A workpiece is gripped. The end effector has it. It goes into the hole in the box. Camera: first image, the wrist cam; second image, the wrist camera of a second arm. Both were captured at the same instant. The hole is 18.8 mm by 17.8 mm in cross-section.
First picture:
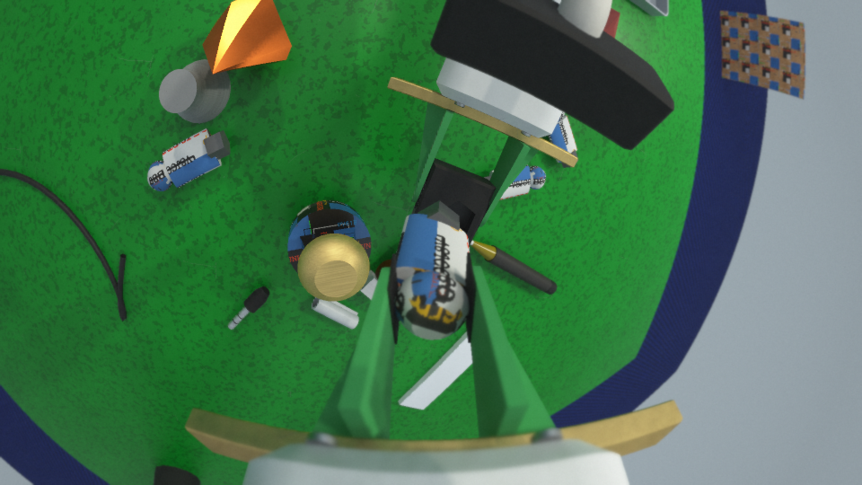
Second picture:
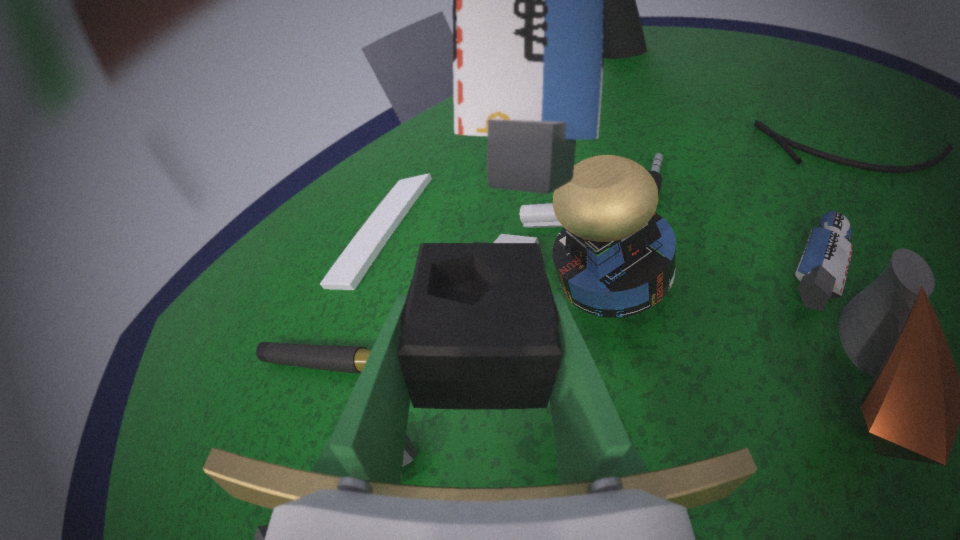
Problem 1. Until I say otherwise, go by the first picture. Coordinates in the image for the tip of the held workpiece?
x=438, y=219
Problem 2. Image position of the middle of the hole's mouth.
x=457, y=218
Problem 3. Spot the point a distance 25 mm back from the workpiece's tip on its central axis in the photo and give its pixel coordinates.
x=435, y=250
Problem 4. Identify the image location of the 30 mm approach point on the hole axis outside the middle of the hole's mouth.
x=463, y=239
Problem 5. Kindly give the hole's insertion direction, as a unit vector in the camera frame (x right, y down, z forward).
[-0.01, -0.37, 0.93]
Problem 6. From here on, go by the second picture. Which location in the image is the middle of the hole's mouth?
x=461, y=278
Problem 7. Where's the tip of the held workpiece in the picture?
x=525, y=180
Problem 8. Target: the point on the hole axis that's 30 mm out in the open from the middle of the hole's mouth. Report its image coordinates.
x=456, y=163
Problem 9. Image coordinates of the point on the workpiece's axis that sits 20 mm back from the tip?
x=529, y=74
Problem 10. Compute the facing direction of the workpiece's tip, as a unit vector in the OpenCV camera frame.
[0.00, 0.86, 0.51]
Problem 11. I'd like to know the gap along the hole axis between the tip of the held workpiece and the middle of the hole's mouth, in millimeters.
28.3
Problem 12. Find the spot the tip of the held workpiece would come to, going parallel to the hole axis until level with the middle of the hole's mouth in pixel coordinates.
x=516, y=289
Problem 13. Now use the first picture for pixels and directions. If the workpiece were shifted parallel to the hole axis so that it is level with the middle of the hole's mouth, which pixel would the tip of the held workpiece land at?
x=436, y=202
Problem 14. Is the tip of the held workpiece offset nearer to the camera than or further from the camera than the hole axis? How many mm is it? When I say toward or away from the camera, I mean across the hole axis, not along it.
10.8 mm nearer
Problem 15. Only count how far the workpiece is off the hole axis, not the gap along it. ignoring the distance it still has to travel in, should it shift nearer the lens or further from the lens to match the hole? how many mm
further from the lens, 10.8 mm
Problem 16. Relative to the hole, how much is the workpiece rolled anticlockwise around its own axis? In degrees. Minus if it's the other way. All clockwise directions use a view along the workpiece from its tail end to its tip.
-0.2
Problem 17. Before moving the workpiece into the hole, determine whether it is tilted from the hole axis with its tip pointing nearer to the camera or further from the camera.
nearer
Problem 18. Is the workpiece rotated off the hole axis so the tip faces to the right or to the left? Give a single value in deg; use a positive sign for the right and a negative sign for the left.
4.9
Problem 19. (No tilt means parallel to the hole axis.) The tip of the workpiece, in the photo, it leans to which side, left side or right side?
right
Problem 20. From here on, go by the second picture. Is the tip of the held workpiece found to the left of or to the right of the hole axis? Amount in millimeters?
13.4 mm right
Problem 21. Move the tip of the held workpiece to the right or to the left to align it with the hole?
left
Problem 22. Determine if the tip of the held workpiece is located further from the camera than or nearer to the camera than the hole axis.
nearer
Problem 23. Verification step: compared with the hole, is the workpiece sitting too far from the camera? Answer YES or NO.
NO
